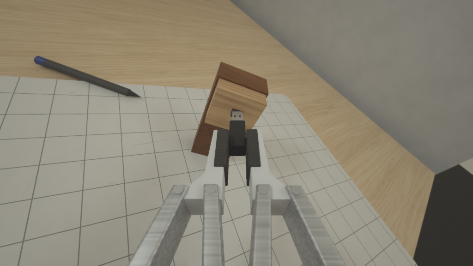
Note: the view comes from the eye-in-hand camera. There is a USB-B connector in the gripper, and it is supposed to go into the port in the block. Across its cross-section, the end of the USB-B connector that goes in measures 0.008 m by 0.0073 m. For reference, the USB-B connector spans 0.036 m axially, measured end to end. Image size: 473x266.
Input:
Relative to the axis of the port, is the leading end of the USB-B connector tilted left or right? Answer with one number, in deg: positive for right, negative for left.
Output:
-2

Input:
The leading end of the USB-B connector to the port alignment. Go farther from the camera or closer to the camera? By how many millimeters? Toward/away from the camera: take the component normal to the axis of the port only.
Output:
3 mm farther

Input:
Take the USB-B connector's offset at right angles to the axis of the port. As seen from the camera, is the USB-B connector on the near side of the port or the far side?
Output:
near

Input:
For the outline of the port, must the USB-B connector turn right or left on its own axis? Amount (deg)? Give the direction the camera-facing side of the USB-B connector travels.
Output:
Hard to tell from this view: probably between 6° right and 37° right. I'd look again from closer, or from another side.
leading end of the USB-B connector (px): (237,115)
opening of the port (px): (236,113)
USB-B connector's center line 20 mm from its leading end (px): (237,133)
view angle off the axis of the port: 40°
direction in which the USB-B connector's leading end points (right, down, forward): [0.01, -0.72, 0.70]
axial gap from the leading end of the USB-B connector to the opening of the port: 5 mm
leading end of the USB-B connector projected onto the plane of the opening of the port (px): (237,110)
